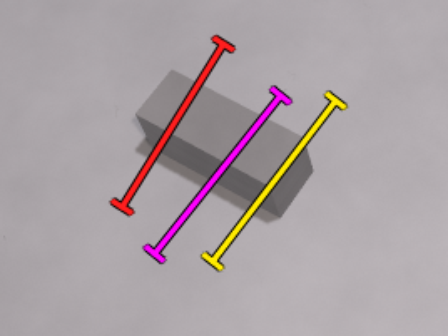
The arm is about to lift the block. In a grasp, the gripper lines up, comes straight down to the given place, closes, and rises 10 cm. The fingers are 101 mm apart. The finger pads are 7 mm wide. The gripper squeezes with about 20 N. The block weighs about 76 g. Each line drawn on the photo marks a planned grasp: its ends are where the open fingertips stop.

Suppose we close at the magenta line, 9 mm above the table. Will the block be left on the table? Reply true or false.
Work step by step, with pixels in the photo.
Open fingertips: (154, 253) and (280, 95)
Way in: clear.
The fingers overlap it by 27 mm from their tips.
Width at the pads: 29 mm
Once gripped, the pads press on it head-on.
Weight: about 76 g
Center of mass: (225, 142), 3 mm horizontally from the middle of where it's gripped
The pads can hold that.
Answer: false
